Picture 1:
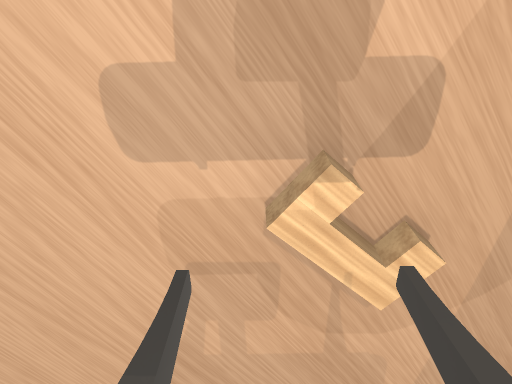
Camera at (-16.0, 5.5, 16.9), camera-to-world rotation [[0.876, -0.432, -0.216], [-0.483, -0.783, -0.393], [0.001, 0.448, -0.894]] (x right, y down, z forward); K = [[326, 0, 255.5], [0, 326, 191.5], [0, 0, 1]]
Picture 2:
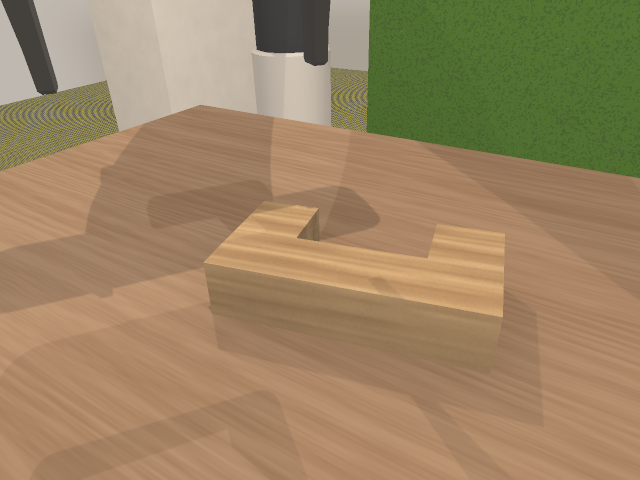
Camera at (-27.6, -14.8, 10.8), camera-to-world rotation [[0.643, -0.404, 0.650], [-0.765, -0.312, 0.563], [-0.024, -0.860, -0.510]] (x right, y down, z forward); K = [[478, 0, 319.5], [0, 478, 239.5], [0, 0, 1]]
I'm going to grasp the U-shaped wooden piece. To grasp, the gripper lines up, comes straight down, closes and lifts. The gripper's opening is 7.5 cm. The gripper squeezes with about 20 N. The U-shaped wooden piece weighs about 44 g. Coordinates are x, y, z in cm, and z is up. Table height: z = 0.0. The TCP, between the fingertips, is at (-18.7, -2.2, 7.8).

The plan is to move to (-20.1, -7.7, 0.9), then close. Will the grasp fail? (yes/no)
yes
